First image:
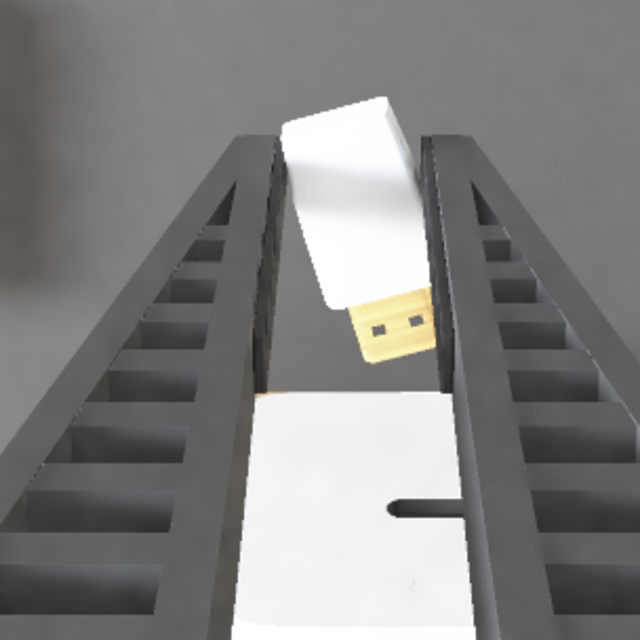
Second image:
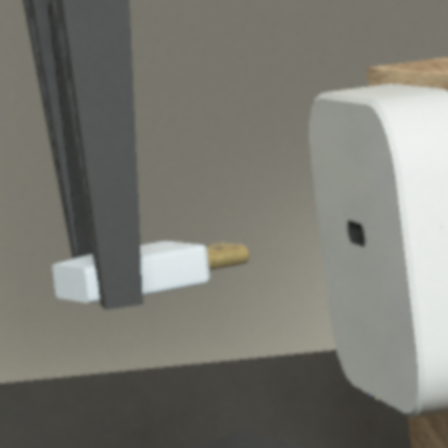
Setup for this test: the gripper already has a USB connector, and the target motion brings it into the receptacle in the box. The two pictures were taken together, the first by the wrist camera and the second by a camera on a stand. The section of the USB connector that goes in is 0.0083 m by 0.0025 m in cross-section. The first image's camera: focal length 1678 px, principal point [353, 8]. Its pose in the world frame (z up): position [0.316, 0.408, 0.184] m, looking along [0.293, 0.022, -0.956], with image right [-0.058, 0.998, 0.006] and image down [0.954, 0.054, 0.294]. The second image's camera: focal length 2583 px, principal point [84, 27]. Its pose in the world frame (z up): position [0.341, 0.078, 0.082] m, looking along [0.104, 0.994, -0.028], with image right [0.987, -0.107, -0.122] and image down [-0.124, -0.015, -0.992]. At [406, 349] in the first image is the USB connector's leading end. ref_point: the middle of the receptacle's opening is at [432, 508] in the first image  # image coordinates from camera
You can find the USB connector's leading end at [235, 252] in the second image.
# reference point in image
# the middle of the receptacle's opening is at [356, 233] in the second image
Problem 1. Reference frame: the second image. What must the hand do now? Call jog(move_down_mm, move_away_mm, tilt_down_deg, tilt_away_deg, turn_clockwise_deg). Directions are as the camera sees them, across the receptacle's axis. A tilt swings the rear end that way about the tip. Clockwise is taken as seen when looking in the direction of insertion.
jog(-0.3, 2.7, -2, 16, 0)

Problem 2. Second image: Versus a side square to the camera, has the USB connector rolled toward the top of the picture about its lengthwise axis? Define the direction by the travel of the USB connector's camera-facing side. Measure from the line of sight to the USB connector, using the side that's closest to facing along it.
No

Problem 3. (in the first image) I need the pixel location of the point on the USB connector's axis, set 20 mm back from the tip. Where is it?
[348, 162]

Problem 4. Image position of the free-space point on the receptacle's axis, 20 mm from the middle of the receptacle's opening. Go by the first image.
[434, 325]

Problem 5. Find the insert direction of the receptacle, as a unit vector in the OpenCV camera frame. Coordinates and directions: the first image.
[0.00, 0.96, 0.29]

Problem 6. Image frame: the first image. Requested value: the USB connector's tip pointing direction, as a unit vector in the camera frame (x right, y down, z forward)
[0.28, 0.92, 0.28]

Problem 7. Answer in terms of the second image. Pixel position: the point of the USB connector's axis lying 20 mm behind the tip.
[101, 277]

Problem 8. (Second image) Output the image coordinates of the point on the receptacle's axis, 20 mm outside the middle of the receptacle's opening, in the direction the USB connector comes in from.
[213, 254]

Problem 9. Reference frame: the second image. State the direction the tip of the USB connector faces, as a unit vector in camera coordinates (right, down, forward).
[0.89, -0.12, 0.43]

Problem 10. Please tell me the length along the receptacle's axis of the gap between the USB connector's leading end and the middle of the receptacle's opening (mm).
17.5 mm

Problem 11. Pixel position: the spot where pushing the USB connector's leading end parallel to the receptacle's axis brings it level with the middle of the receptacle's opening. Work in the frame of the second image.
[361, 234]

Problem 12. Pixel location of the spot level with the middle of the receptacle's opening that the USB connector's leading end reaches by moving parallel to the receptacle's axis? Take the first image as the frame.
[405, 508]

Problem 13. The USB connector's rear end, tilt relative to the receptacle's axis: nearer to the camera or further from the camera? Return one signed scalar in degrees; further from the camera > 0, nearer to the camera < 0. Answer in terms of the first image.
-1
